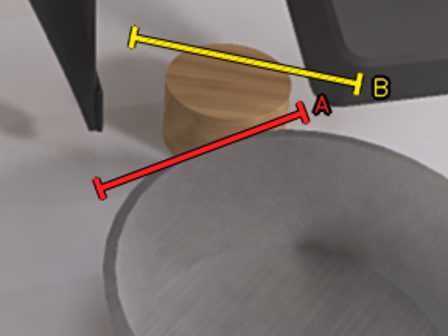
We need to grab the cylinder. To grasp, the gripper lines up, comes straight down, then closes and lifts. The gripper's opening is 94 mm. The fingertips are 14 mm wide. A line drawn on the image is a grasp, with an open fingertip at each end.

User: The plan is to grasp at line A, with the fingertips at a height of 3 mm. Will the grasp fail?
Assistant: No
